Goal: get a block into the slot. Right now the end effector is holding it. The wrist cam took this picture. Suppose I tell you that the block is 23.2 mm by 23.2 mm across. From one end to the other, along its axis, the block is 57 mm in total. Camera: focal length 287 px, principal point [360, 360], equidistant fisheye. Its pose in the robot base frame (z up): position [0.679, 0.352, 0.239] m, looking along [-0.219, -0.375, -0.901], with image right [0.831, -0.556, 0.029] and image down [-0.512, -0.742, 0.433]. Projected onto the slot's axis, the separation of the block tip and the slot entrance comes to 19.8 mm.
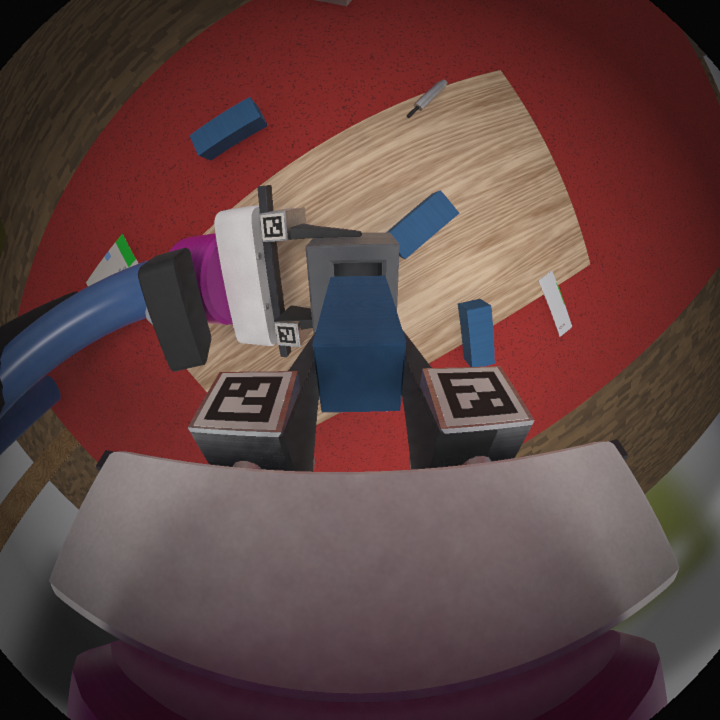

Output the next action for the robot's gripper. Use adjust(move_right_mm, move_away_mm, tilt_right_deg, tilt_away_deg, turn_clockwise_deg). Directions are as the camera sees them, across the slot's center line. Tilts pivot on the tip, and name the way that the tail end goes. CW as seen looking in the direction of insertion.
adjust(0.0, 0.1, 0, 0, 0)

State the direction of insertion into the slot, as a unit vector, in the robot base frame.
[0.09, 0.10, -0.99]

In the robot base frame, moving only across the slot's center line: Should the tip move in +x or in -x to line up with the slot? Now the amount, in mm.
0.0 mm

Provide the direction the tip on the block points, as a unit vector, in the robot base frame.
[0.09, 0.11, -0.99]

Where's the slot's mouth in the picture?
[358, 286]

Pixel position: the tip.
[358, 300]

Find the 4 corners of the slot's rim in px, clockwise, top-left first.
[333, 264], [382, 263], [381, 307], [335, 308]

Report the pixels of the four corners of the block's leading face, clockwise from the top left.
[331, 277], [384, 276], [383, 322], [334, 323]

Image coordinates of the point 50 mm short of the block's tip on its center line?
[359, 366]

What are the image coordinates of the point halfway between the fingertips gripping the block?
[359, 336]

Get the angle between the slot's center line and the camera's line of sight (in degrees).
19 degrees

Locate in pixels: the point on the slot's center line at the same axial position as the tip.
[358, 300]

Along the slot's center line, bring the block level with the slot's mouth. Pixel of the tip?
[358, 286]
